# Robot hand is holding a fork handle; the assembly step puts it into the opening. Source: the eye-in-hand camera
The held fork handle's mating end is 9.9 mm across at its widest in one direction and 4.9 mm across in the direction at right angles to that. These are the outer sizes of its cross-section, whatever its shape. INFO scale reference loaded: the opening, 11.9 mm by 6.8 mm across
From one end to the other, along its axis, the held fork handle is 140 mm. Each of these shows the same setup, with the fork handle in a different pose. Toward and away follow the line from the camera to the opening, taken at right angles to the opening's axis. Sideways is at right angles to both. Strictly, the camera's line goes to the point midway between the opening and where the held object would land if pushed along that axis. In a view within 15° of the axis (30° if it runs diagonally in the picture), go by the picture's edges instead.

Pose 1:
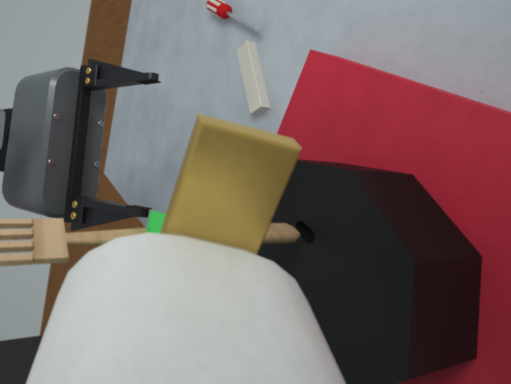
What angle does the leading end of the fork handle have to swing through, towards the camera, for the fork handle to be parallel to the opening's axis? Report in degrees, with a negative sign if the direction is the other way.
0

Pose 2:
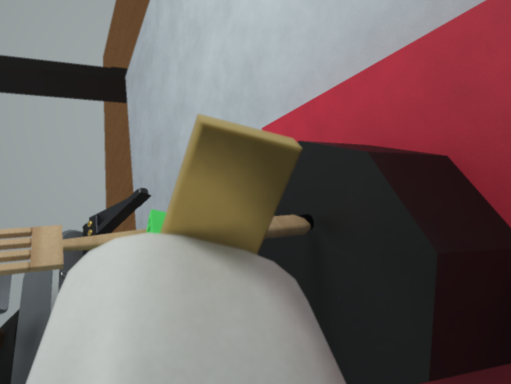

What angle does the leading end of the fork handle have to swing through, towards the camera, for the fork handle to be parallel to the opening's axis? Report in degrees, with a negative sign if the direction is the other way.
0

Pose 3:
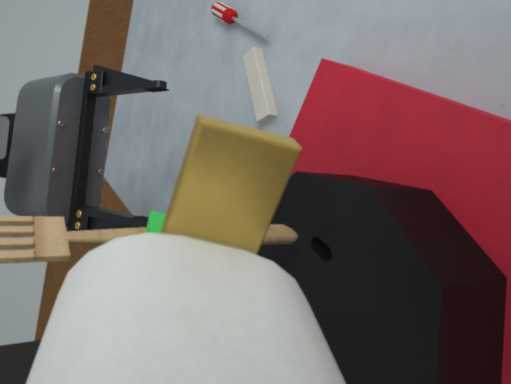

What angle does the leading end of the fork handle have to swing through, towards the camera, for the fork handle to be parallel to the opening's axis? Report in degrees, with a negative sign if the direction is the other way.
1

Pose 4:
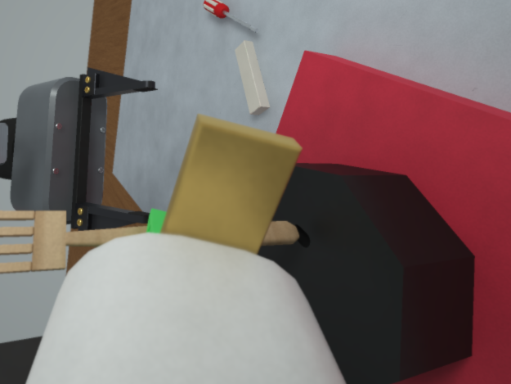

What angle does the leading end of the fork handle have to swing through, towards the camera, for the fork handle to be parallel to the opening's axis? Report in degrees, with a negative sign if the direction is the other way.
2
